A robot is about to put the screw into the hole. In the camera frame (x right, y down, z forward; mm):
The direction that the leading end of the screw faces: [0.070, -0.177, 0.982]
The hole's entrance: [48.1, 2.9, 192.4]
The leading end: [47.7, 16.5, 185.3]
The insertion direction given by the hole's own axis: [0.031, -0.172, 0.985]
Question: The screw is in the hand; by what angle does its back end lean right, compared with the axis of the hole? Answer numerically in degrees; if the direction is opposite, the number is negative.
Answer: -2.2
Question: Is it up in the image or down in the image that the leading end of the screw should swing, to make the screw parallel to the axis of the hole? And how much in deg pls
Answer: 0.3° down
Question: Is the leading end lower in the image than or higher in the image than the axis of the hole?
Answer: lower
